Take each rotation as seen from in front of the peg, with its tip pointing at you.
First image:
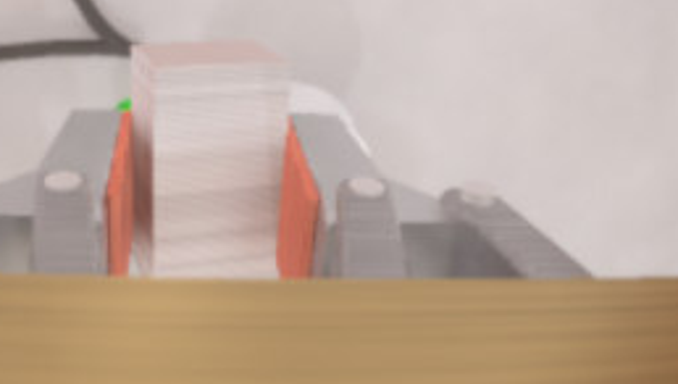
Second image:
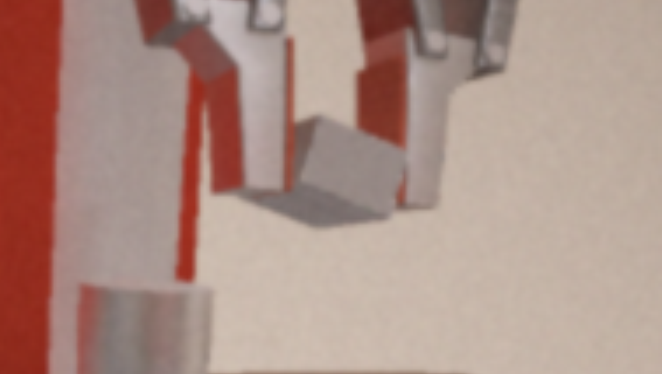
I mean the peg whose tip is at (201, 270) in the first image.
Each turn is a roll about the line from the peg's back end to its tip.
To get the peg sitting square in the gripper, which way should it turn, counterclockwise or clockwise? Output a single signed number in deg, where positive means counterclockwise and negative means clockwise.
16

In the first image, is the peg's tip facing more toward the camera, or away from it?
Away
